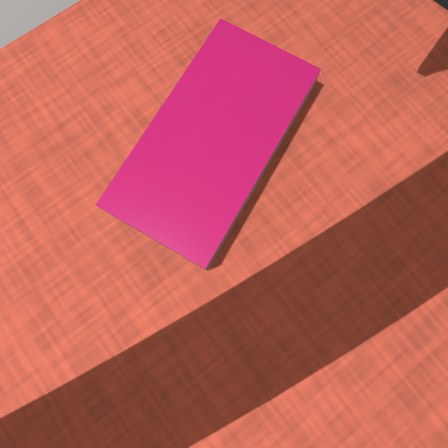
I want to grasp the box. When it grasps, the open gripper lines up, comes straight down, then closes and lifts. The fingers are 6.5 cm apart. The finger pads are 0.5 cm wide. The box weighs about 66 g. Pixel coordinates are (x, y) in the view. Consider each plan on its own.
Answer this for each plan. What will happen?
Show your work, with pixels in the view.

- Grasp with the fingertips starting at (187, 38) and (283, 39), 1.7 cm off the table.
Way in: clear.
The fingers overlap it by 0.7 cm from their tips.
They meet a corner or a slope.
That's too steep for friction to hold.
Answer: It slips out as the fingers close.

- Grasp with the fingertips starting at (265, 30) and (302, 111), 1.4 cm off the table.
Way in: clear.
The fingers overlap it by 0.9 cm from their tips.
They meet a corner or a slope.
That's too steep for friction to hold.
Answer: It slips out as the fingers close.
